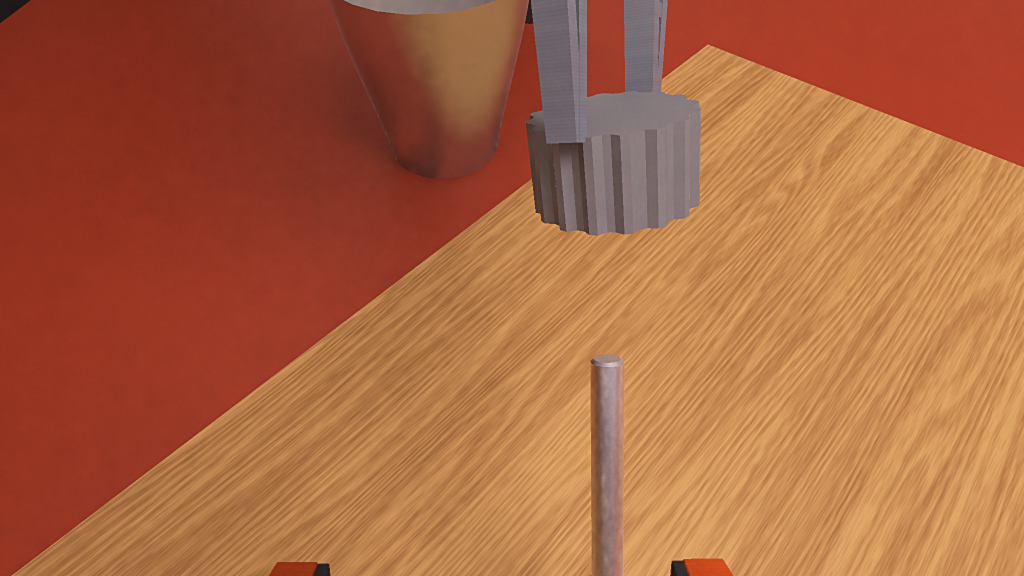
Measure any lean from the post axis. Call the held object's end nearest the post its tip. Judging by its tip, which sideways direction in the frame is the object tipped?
Right
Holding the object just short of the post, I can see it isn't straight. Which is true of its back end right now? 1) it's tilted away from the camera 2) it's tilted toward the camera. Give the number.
2
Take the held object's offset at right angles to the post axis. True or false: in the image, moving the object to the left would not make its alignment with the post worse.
True
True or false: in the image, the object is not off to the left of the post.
True
